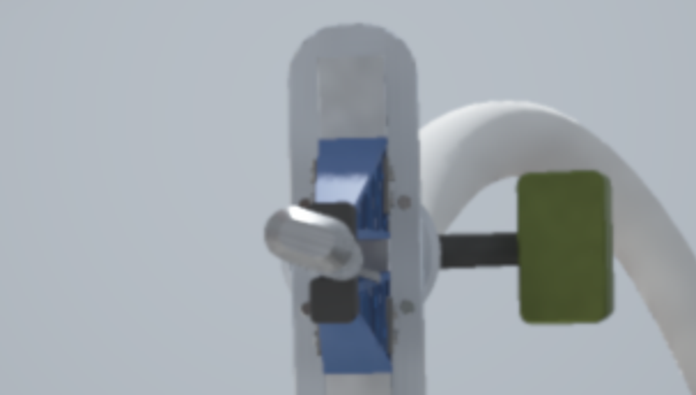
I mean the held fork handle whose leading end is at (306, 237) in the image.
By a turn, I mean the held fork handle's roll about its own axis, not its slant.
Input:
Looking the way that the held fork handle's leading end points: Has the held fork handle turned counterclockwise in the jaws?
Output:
yes
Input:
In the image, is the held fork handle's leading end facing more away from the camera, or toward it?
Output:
toward
